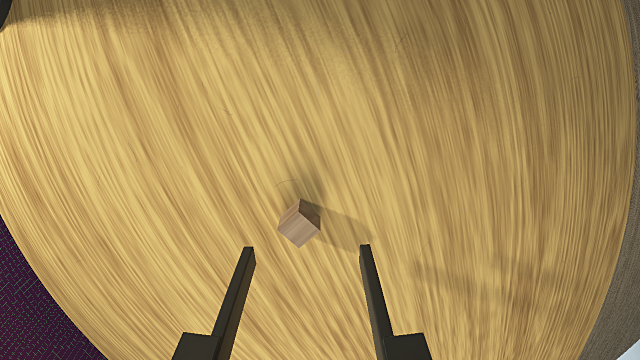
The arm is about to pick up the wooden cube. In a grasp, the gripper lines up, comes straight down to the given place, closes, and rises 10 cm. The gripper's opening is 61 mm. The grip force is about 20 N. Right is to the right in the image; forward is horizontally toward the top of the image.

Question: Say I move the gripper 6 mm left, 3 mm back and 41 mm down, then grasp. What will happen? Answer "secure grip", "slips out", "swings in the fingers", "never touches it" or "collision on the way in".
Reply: secure grip

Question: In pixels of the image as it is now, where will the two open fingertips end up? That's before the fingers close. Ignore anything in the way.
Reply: (258, 224) and (343, 222)

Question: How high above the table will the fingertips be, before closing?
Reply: 13 mm

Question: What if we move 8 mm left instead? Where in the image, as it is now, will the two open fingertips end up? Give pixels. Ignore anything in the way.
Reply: (241, 254) and (345, 253)

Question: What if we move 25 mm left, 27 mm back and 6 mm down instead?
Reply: (225, 280) and (315, 281)

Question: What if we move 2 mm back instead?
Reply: (255, 258) and (358, 256)

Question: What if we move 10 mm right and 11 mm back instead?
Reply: (273, 270) and (374, 268)
